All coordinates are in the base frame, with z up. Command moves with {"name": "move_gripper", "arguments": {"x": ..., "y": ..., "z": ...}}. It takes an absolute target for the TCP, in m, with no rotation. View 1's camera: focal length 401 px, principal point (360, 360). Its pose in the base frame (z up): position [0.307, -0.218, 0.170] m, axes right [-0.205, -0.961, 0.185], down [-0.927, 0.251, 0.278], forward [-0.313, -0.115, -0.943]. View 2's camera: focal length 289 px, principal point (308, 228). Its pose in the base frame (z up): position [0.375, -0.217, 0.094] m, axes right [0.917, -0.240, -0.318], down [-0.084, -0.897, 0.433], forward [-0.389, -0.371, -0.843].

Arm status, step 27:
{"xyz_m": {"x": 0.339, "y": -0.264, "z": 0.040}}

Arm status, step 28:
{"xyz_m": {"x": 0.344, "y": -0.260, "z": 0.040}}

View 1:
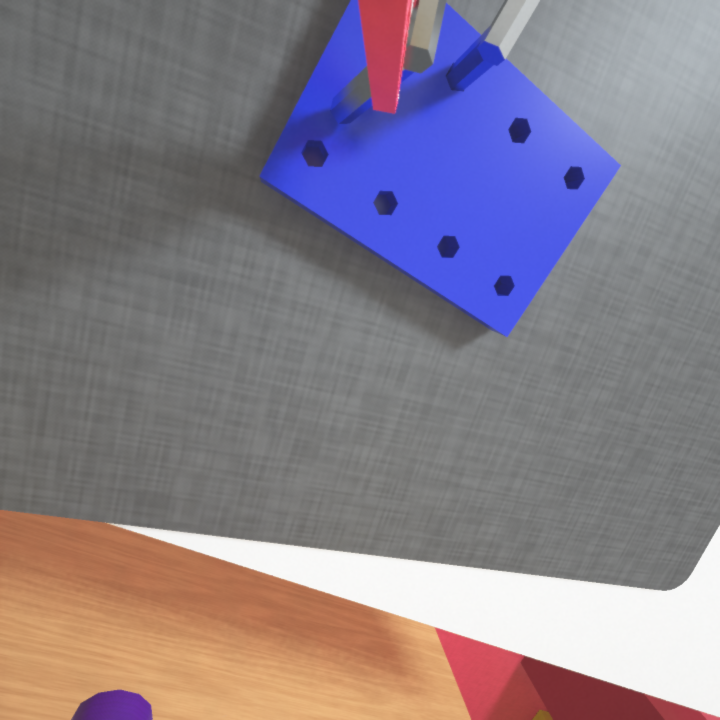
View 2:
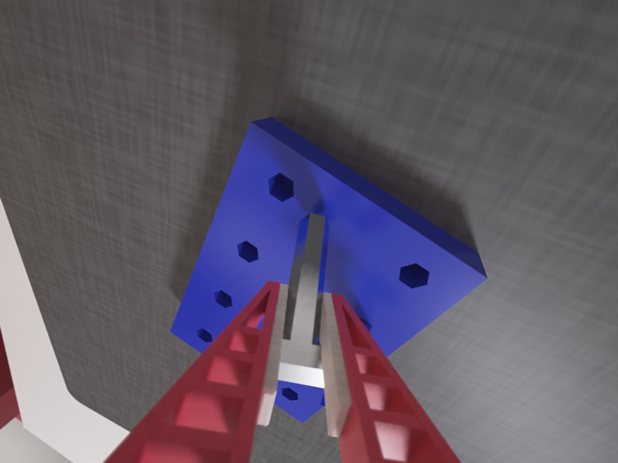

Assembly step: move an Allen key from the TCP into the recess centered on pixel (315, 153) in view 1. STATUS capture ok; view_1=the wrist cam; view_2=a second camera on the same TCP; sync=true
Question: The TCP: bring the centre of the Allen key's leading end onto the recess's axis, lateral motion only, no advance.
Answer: {"name": "move_gripper", "arguments": {"x": 0.334, "y": -0.249, "z": 0.040}}
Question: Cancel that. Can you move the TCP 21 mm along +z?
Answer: {"name": "move_gripper", "arguments": {"x": 0.344, "y": -0.260, "z": 0.061}}
